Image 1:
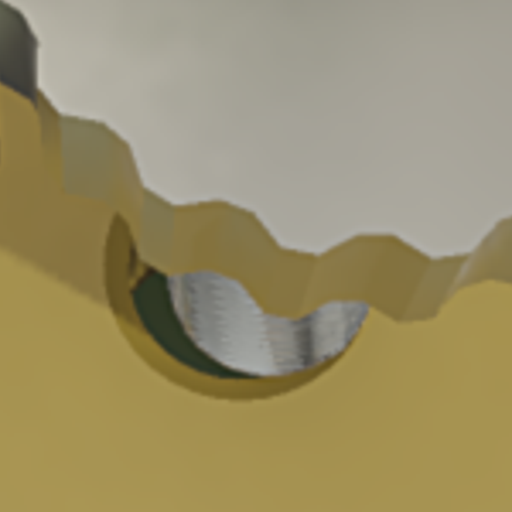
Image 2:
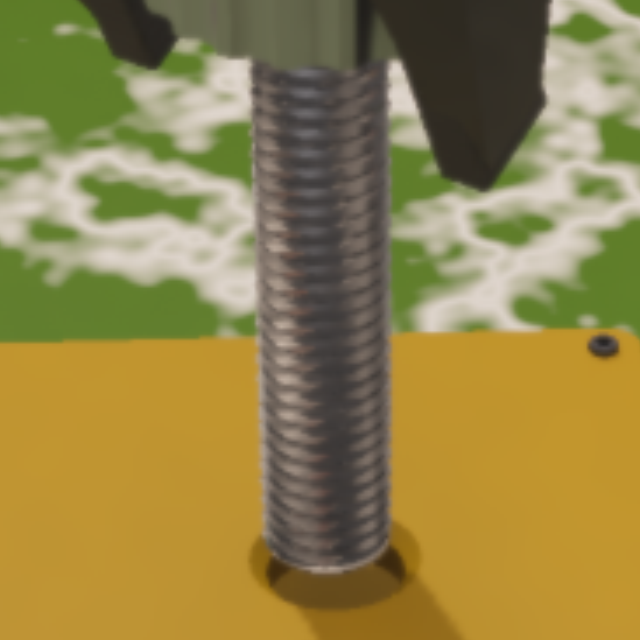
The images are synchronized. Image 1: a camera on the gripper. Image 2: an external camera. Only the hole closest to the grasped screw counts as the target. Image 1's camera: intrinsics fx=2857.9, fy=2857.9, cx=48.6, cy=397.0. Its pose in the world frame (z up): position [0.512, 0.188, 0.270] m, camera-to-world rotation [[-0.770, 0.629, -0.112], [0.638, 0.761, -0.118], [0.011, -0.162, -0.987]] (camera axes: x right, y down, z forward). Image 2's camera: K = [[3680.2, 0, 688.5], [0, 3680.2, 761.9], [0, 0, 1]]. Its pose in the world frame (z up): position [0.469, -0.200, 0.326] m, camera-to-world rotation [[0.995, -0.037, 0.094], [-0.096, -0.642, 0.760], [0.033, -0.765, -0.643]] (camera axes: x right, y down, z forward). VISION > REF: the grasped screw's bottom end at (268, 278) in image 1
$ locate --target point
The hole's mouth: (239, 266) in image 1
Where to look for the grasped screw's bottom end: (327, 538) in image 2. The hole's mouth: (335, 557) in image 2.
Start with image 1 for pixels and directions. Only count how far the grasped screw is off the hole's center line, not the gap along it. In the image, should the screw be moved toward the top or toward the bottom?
Top
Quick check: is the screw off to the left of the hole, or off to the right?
It's off to the right.
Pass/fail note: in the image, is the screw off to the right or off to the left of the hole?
Off to the right
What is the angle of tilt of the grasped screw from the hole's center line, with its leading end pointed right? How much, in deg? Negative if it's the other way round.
2
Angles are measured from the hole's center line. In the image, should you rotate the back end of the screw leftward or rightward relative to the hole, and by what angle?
Rightward, 2°
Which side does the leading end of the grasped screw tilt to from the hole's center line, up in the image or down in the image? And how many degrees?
Down, 1°
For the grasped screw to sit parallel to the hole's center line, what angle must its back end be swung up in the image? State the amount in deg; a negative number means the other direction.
-1
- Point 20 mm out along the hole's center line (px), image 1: (261, 208)
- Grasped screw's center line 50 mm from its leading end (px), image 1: (315, 99)
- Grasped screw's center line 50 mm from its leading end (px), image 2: (321, 192)
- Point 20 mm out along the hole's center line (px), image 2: (330, 423)
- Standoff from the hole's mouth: 1 mm
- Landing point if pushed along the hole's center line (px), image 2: (327, 546)
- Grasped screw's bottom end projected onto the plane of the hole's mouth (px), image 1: (267, 282)
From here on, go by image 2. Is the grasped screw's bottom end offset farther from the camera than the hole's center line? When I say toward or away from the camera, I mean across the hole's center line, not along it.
Yes
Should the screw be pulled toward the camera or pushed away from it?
pulled
